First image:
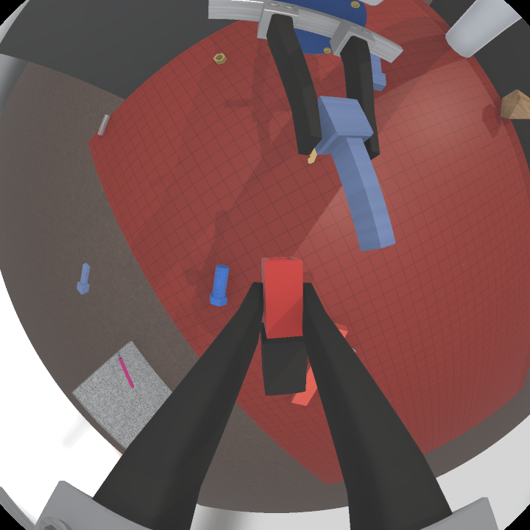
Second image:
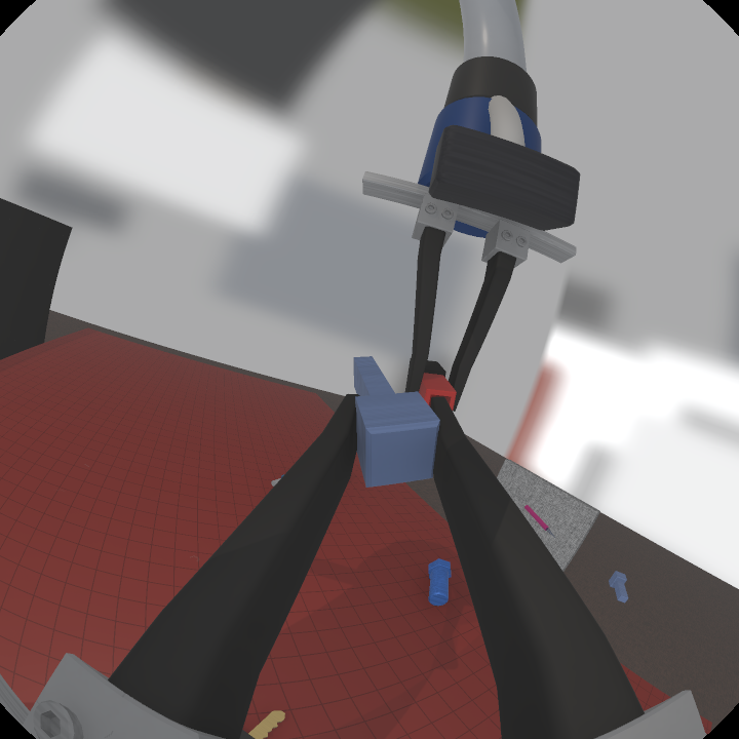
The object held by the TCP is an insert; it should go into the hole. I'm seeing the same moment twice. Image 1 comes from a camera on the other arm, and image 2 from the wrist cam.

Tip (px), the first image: (377, 247)
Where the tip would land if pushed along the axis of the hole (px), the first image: (377, 257)

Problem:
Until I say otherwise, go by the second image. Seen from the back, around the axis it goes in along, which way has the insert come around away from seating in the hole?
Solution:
Counterclockwise

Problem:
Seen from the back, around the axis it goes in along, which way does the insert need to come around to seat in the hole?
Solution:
Clockwise
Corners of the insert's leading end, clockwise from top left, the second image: (354, 358), (370, 357), (370, 383), (355, 384)
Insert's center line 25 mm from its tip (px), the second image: (376, 399)
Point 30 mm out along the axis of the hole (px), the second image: (455, 445)

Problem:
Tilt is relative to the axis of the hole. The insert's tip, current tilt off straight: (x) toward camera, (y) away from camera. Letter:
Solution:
x

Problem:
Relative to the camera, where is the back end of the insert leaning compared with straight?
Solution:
Away from the camera
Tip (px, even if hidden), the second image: (362, 371)
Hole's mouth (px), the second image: (438, 410)

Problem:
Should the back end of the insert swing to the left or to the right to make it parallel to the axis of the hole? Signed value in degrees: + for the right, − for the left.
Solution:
-9.7

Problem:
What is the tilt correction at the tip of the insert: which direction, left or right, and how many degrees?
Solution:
Right, 9.7°

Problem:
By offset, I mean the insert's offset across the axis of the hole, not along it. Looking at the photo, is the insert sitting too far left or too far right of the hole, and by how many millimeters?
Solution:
Too far left, 24.7 mm

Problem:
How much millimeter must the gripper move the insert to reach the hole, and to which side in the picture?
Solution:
24.7 mm to the right
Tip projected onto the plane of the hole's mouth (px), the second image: (363, 368)
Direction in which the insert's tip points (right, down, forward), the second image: [-0.18, -0.34, 0.92]
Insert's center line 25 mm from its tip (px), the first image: (357, 177)
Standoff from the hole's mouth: 3.3 mm

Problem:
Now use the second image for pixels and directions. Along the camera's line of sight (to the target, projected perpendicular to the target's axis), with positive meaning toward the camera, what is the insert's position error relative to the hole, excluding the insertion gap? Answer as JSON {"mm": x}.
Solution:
{"mm": 24.5}
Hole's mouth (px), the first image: (279, 258)
